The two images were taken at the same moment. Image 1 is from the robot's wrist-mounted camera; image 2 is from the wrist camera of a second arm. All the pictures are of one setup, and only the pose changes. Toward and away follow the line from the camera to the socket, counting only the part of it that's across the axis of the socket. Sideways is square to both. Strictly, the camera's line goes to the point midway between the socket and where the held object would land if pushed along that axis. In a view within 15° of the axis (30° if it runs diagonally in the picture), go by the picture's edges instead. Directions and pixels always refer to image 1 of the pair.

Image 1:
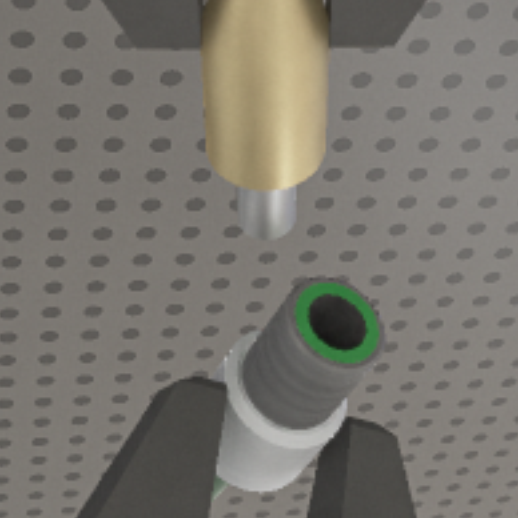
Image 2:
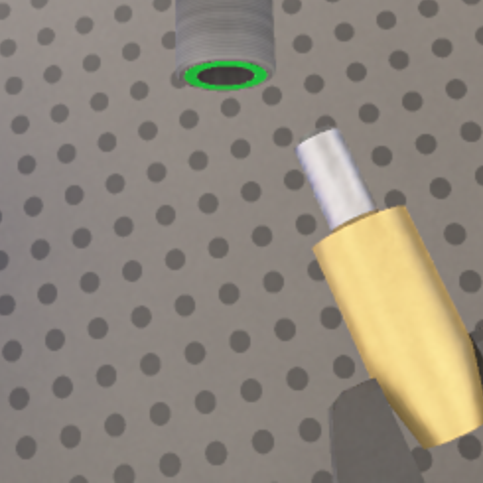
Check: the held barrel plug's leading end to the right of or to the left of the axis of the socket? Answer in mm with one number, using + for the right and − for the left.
-11.0
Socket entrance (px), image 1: (337, 322)
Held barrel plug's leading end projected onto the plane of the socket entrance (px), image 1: (248, 250)

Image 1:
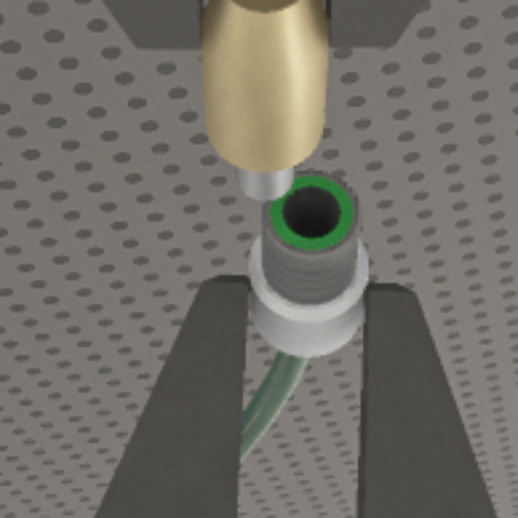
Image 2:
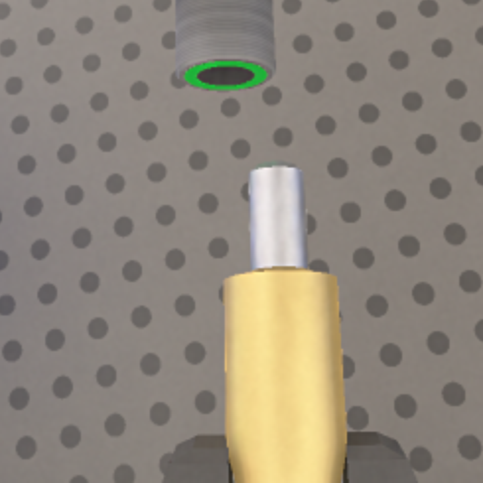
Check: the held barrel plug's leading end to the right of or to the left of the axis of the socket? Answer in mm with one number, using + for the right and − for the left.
-4.8
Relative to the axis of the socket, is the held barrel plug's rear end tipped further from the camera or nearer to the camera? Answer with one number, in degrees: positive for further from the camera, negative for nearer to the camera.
-0.3
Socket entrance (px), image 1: (311, 212)
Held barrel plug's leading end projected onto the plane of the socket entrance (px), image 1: (265, 228)

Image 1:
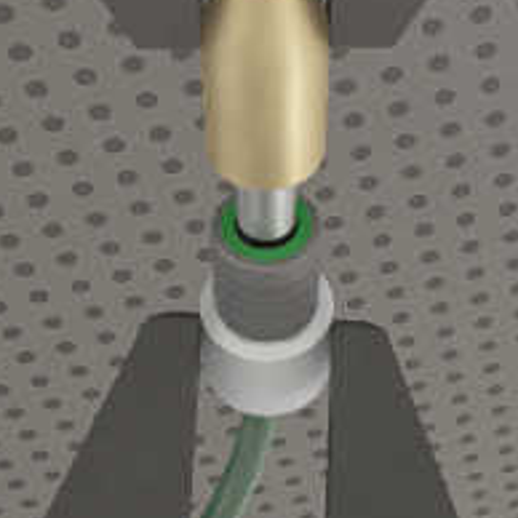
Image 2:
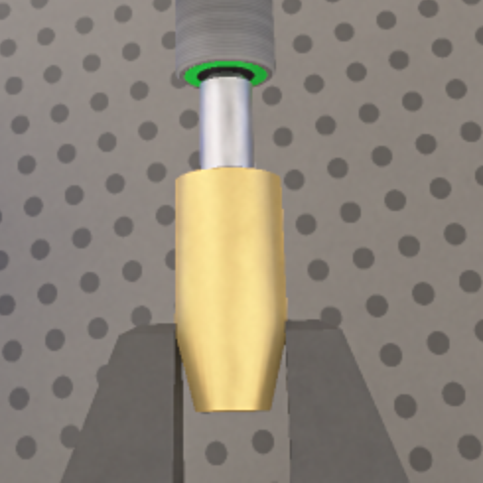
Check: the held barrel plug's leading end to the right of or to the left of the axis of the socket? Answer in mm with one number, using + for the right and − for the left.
0.0
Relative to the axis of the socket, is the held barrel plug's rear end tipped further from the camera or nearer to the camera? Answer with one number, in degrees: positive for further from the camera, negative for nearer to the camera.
0.0
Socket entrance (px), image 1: (266, 224)
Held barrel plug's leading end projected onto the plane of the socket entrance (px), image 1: (266, 224)

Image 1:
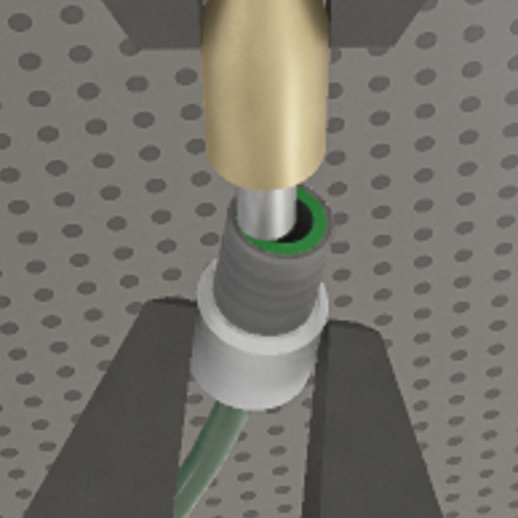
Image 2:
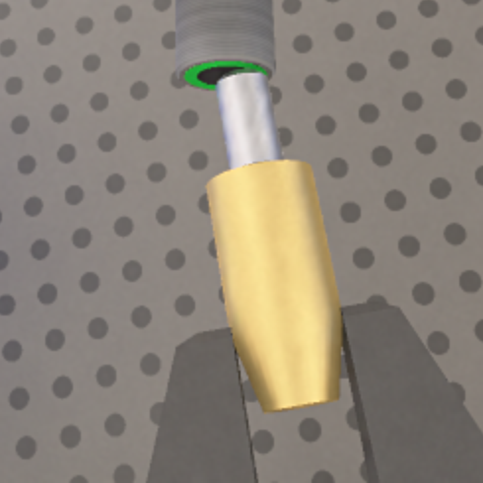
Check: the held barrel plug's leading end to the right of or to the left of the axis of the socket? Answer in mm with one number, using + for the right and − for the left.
-1.4
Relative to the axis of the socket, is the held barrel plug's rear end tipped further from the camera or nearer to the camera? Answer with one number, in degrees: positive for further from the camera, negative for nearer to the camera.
-2.3
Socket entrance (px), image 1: (281, 218)
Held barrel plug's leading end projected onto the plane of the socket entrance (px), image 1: (265, 225)

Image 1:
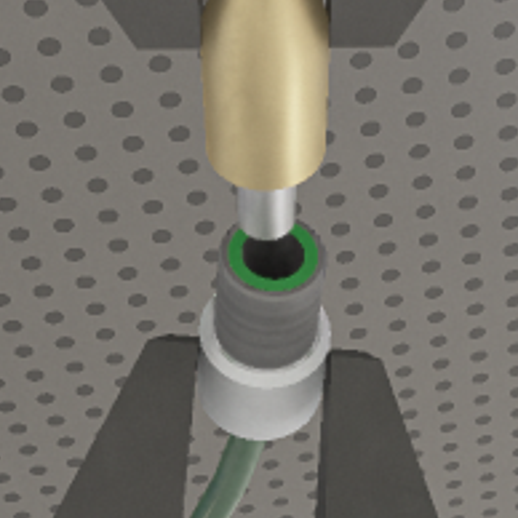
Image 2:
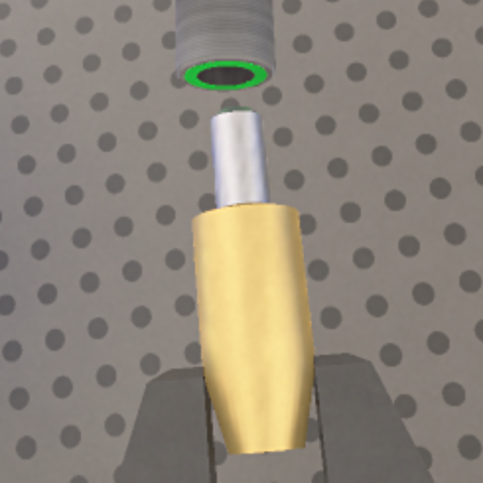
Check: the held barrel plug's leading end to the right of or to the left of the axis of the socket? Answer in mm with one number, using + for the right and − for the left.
-0.9
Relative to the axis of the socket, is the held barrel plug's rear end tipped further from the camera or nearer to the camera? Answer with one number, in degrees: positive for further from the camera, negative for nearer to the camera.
-0.3
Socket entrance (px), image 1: (273, 253)
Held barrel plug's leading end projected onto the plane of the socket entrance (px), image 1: (263, 246)
